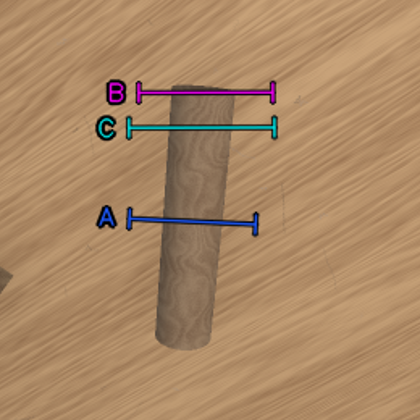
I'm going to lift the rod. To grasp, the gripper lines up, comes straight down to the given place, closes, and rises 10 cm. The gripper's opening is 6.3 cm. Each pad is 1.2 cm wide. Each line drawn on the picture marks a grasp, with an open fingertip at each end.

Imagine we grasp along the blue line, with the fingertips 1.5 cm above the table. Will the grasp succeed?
Yes
